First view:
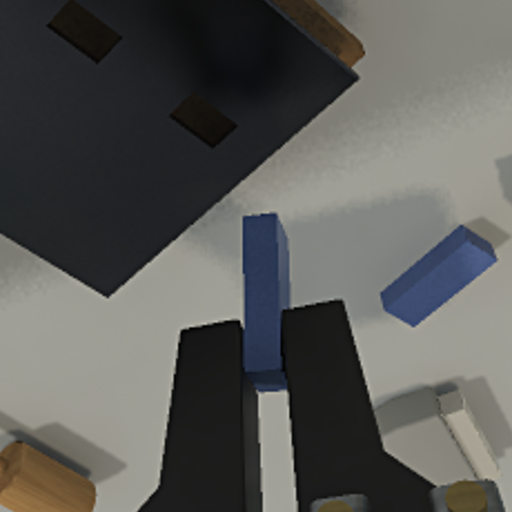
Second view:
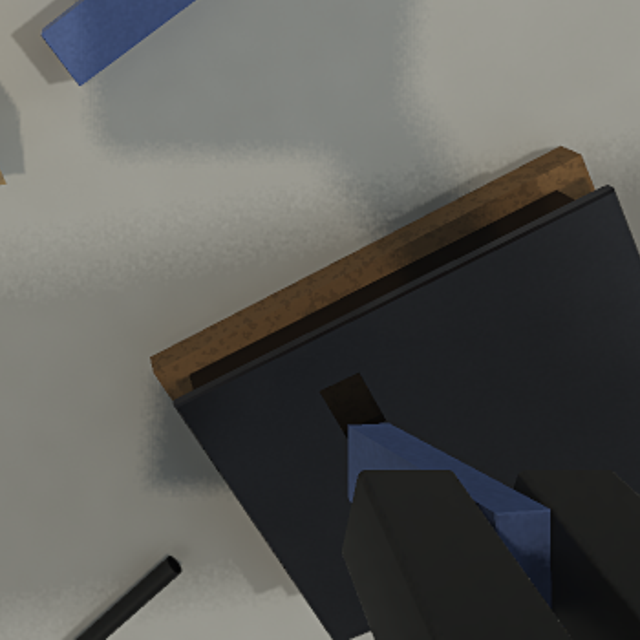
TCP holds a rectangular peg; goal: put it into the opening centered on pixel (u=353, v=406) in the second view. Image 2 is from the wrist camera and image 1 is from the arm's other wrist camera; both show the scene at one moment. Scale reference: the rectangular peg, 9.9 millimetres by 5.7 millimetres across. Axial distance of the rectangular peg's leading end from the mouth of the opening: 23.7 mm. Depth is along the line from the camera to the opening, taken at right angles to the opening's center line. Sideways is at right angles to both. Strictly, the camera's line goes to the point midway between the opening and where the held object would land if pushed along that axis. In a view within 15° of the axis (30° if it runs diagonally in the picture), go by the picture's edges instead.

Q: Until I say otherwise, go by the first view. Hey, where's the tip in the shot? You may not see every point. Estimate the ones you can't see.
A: (266, 227)
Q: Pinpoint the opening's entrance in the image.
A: (203, 121)
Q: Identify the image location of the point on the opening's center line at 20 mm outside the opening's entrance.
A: (205, 185)
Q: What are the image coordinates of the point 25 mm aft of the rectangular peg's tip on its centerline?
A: (269, 370)
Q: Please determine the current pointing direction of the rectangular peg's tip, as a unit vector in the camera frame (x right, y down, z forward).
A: [0.01, -0.85, 0.53]
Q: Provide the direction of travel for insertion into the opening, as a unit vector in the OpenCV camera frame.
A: [-0.02, -0.60, 0.80]
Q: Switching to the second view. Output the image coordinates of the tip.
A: (368, 461)
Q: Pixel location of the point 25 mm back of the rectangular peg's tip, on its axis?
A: (510, 554)
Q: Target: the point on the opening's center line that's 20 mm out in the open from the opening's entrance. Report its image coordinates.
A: (407, 494)
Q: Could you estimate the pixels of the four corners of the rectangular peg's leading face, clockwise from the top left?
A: (347, 425), (388, 422), (389, 497), (348, 500)
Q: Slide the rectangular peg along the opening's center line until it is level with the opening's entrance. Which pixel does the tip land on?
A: (310, 360)
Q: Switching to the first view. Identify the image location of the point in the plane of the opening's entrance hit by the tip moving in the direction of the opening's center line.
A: (257, 148)
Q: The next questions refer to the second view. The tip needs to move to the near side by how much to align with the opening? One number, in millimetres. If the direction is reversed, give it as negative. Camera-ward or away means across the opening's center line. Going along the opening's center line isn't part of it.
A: -11.8
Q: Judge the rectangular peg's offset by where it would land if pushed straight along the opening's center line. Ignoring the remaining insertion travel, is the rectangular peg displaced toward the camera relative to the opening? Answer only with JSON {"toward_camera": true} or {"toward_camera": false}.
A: {"toward_camera": true}
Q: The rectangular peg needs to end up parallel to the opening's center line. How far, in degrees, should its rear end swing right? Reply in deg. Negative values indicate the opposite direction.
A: -17
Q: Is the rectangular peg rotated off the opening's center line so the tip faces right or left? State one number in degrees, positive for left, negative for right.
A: 17
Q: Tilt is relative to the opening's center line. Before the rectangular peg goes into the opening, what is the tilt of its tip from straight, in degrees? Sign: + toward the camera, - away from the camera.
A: -13°
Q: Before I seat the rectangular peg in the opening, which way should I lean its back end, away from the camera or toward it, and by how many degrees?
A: Away from the camera, by 13 degrees.
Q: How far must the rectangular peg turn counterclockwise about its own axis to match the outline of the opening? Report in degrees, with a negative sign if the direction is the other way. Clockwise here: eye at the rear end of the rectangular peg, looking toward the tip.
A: 32
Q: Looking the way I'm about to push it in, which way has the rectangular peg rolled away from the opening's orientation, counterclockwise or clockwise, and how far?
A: Clockwise, 32°.
